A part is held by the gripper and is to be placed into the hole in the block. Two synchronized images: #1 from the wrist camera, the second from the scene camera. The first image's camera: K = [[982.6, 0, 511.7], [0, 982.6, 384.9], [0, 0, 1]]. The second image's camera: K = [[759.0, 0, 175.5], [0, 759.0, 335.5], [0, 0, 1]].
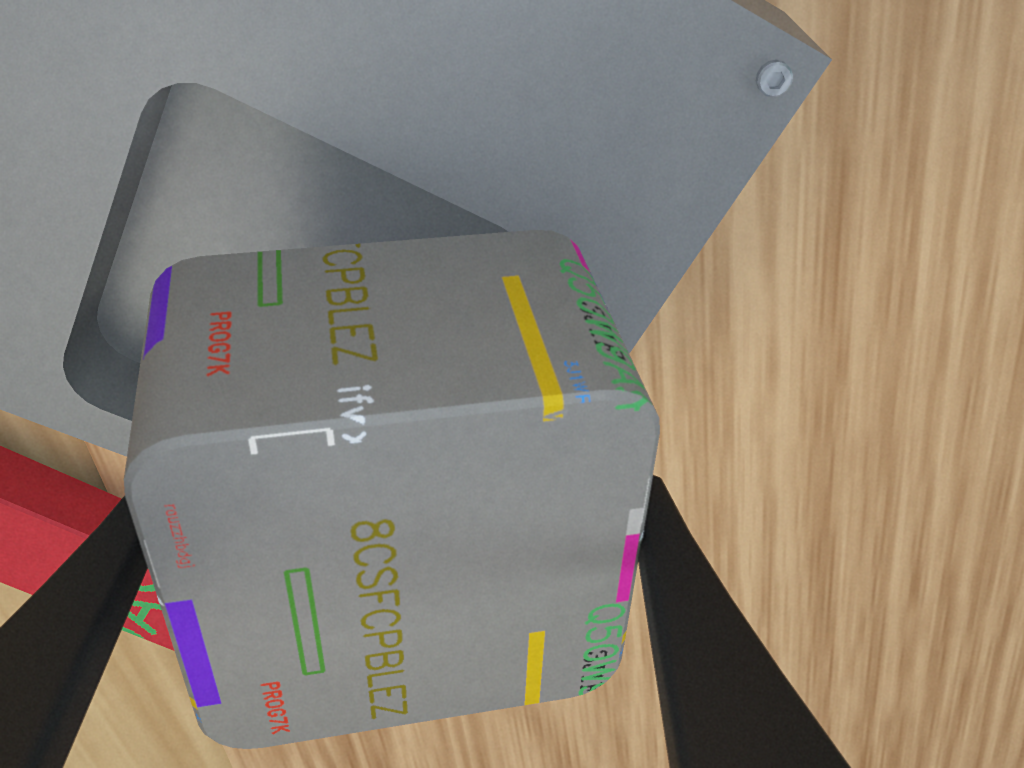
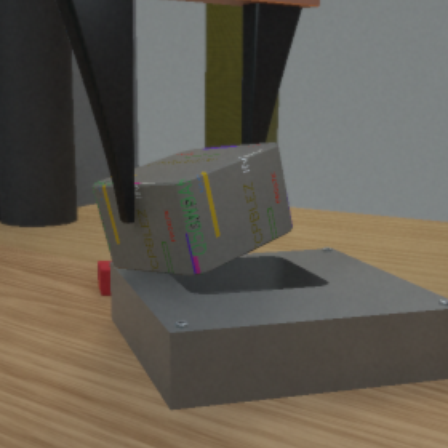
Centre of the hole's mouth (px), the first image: [289, 323]
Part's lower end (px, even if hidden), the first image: [384, 407]
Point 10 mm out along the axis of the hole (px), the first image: [276, 357]
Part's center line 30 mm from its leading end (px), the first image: [407, 562]
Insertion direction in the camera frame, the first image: [0.00, -0.55, 0.84]
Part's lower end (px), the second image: [202, 248]
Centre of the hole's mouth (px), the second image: [240, 273]
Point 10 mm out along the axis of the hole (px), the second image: [241, 250]
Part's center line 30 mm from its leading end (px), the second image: [186, 176]
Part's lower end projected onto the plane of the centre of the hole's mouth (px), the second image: [202, 276]
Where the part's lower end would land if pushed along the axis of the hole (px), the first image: [392, 365]

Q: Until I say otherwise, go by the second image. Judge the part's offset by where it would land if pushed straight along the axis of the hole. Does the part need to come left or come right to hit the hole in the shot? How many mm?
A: Right, 16.1 mm

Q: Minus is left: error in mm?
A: -16.1 mm

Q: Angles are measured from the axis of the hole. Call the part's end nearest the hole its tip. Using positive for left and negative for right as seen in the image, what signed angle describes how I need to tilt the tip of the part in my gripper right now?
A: 13°

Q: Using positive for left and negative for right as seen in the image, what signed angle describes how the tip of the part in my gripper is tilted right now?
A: -13°

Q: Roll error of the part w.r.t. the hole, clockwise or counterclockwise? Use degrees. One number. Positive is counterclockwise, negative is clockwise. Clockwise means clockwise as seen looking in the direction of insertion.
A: +27

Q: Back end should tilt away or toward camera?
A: away

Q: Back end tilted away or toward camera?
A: toward

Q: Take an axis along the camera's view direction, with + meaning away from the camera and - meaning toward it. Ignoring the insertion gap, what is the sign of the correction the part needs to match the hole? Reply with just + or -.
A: +

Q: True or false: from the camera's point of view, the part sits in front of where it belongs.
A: True
